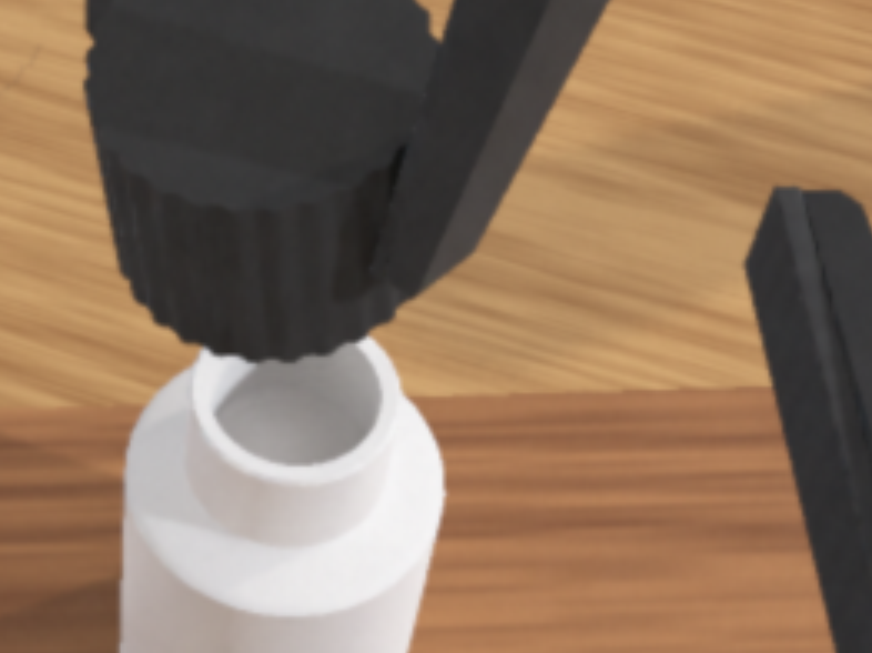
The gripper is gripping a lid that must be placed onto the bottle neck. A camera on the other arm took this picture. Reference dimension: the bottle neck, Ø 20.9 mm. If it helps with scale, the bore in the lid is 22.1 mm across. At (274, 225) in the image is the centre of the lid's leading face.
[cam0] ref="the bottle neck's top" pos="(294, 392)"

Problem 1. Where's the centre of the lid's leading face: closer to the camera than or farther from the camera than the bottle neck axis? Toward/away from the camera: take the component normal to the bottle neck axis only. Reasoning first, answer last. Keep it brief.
Leading end at (274, 225), bottle neck at (294, 392)
Gap along the axis ≈ 35.0 mm
Pushed straight on, it lands at (250, 446)
Its miss has a component of 59.0 px closer to the camera
Scale that way ≈ 8.61 px/mm
Offset = 59.0 / 8.61 = 6.9 mm
Answer: closer
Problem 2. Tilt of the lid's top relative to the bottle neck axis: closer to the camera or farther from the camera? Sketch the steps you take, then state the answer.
If it were straight, the lid would be seen about 38° from end-on
It's seen about 34° from end-on
Its top leans 38 - 34 = 4° closer to the camera, so its leading end points farther from the camera
Answer: closer
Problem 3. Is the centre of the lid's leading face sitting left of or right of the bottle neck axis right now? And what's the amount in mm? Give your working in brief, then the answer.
Leading end at (274, 225), bottle neck at (294, 392)
Gap along the axis ≈ 35.0 mm
Pushed straight on, it lands at (250, 446)
Its miss has a component of 37.5 px left
Scale that way ≈ 10.32 px/mm
Offset = 37.5 / 10.32 = 3.6 mm
Answer: 3.6 mm left
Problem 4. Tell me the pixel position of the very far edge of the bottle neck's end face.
(304, 310)
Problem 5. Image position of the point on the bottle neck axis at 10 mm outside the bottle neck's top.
(302, 334)
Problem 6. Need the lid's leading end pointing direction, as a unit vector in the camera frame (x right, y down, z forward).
[0.14, 0.52, 0.84]
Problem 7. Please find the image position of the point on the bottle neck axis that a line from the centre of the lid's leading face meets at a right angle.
(325, 167)
